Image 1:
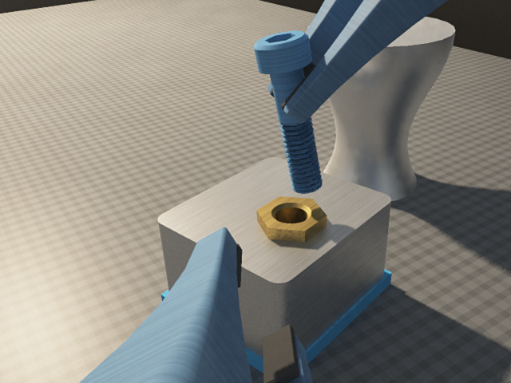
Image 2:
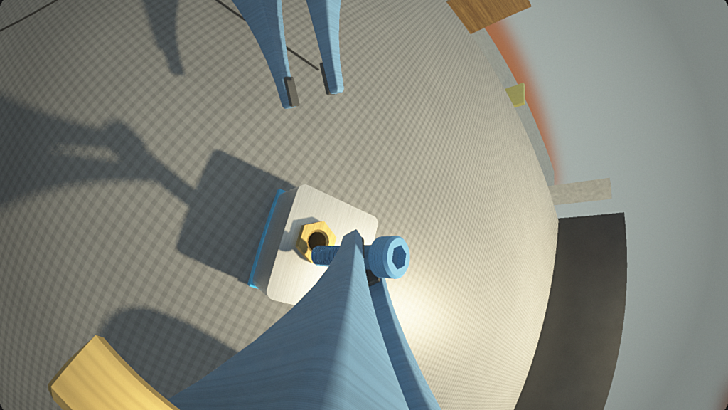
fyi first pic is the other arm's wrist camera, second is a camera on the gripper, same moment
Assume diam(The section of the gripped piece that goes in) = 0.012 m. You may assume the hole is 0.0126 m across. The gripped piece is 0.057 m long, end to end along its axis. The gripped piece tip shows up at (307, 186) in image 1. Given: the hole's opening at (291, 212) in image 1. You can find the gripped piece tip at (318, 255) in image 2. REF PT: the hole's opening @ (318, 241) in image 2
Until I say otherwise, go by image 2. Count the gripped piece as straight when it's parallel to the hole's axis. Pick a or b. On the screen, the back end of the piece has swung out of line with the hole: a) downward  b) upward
b

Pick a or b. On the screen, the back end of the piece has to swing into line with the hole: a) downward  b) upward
a

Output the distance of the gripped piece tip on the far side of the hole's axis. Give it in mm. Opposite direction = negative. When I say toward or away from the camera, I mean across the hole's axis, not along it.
-2.6

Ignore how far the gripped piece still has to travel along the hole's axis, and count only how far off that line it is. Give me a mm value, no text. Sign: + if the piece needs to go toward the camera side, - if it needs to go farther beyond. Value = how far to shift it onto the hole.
-2.6

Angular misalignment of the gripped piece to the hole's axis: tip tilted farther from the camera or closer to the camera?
Closer
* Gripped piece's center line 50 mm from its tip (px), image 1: (284, 58)
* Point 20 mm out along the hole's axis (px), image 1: (290, 165)
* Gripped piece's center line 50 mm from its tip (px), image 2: (386, 257)
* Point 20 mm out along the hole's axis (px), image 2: (334, 242)
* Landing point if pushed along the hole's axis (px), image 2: (312, 254)
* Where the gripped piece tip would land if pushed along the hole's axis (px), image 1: (307, 204)

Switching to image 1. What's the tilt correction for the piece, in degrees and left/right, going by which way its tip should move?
9° left

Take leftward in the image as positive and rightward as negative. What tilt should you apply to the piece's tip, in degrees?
9°
